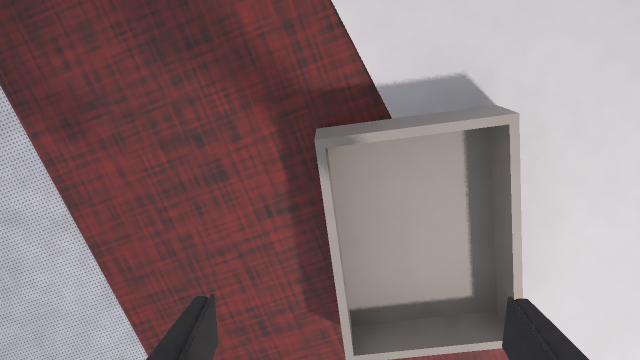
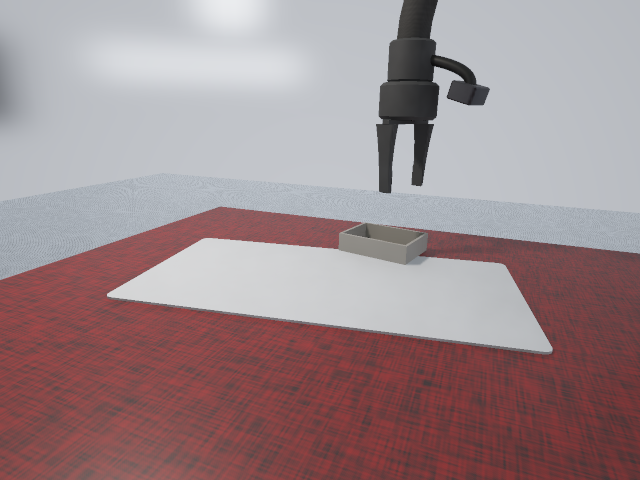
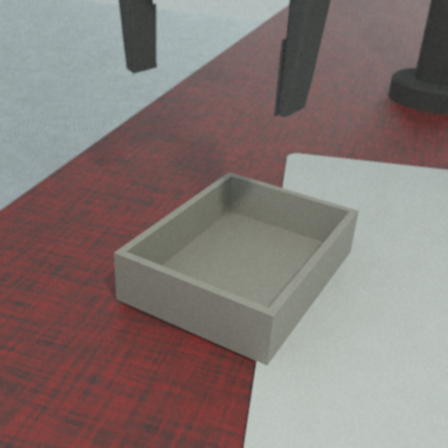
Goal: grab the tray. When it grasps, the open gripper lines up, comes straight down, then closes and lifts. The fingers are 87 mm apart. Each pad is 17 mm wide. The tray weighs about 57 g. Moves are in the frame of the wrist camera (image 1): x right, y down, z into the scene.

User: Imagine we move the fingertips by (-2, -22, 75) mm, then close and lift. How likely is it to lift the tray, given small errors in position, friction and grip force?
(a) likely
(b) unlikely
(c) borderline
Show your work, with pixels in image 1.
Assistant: Open fingertips: (248, 224) and (435, 225)
Their height above the table: 14 mm
Way in: clear.
The fingers overlap it by 13 mm from their tips.
Width at the pads: 5 mm
Once gripped, the pads press on it head-on.
Weight: about 57 g
Center of mass: (418, 233), 41 mm horizontally from the middle of where it's gripped
The pads can hold that.
Answer: a
